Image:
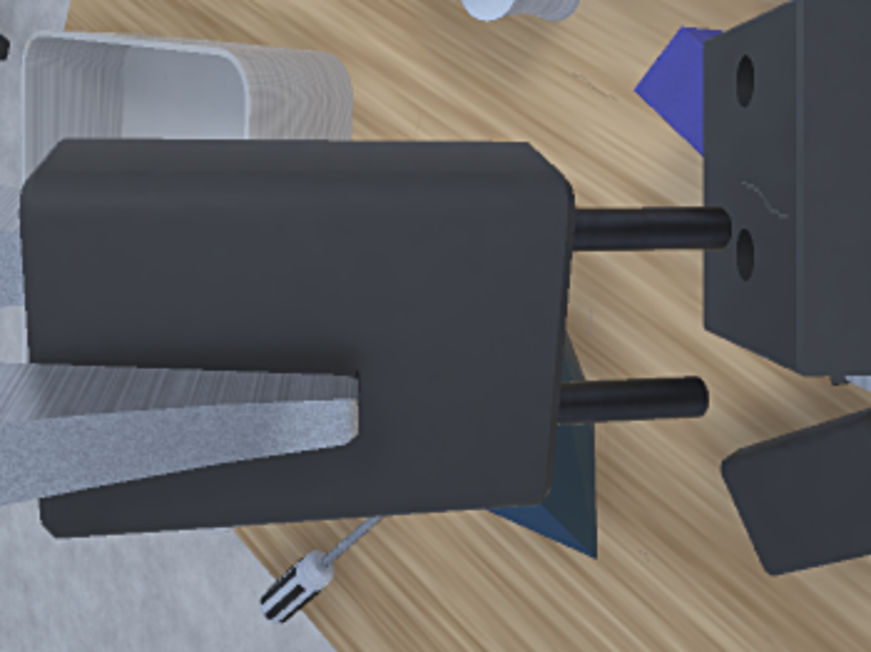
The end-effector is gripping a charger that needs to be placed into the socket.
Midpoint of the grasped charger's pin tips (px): (713,314)
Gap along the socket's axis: 5.0 mm
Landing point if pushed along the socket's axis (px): (759,313)

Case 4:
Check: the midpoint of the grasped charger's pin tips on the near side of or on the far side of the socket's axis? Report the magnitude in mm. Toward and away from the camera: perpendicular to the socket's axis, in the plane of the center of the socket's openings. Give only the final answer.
Near side, 3.7 mm

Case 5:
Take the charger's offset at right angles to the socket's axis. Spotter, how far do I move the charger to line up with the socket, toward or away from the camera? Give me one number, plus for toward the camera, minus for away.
-3.7 mm
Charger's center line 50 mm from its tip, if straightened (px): (229,318)
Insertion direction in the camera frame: [1.00, 0.00, 0.07]

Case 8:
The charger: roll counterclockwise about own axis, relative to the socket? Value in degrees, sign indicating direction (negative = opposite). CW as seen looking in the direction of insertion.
-15.8

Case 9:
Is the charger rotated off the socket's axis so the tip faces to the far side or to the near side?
Far side

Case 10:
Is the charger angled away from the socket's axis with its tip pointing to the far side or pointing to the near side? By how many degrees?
Far side, 7.7°
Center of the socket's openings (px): (744,168)

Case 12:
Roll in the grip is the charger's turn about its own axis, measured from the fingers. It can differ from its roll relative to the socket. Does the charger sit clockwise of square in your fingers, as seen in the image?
No

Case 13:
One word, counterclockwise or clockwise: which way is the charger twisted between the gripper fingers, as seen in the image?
counterclockwise
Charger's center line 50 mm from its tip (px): (222,329)
